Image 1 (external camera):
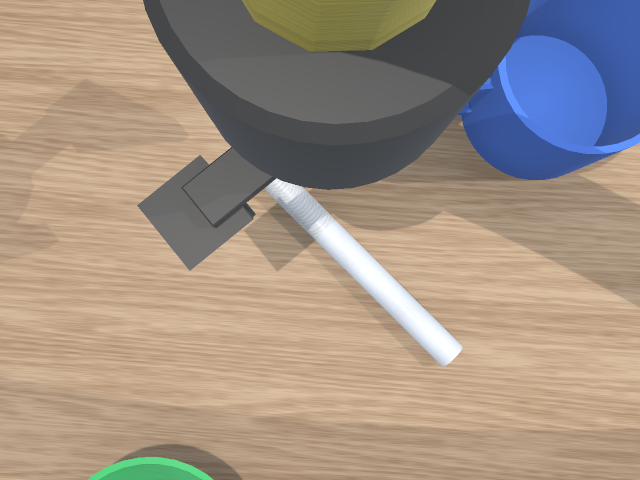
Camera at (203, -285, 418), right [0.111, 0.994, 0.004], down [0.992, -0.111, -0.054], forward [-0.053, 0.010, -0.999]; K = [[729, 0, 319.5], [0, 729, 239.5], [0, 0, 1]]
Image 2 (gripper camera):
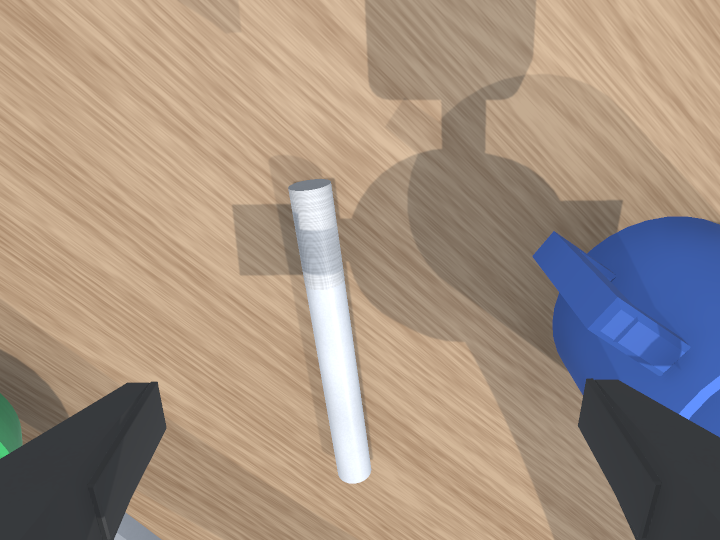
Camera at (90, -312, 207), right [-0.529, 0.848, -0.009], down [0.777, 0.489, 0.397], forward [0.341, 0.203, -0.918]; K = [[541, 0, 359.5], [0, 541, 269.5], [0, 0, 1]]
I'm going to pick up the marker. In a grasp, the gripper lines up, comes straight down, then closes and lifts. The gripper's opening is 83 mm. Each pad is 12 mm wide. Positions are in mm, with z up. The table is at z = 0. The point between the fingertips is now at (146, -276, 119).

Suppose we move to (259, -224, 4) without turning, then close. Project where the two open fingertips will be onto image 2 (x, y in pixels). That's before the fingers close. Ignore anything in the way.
(247, 464) and (419, 463)

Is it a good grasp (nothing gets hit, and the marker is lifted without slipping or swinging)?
Yes

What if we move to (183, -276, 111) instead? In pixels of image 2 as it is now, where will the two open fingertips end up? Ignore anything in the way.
(110, 492) and (463, 491)

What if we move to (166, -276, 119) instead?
(125, 467) and (519, 466)

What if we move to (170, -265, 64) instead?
(224, 361) and (492, 359)
